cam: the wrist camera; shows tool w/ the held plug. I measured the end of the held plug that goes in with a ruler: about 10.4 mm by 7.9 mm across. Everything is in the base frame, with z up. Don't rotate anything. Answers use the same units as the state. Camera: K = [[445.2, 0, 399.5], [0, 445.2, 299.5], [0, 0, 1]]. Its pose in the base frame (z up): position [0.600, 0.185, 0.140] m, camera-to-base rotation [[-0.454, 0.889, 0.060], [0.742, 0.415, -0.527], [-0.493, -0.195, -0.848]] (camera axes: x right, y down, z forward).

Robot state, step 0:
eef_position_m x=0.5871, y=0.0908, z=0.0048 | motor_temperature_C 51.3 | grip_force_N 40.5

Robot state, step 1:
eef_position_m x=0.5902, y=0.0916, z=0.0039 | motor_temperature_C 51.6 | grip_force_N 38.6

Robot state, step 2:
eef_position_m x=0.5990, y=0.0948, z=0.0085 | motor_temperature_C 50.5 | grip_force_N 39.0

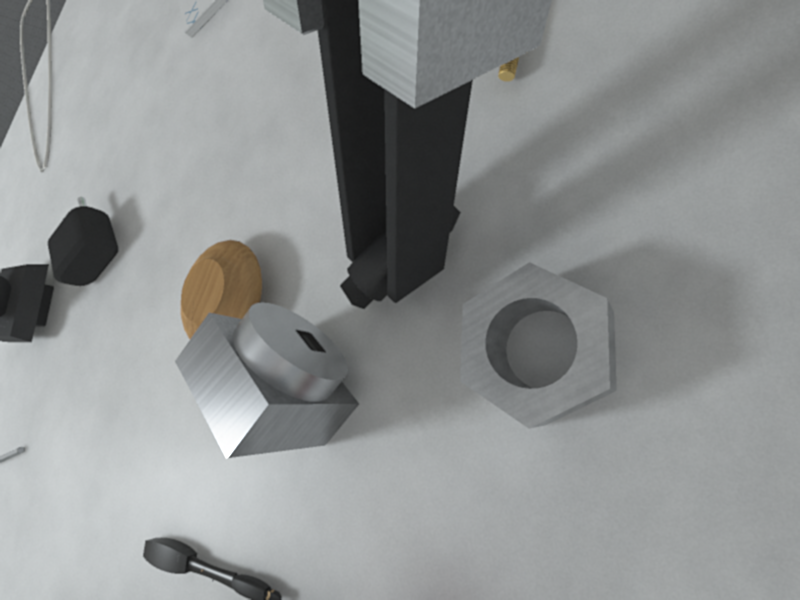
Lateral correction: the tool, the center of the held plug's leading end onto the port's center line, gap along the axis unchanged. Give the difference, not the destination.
x=0.0004, y=0.0018, z=0.0061
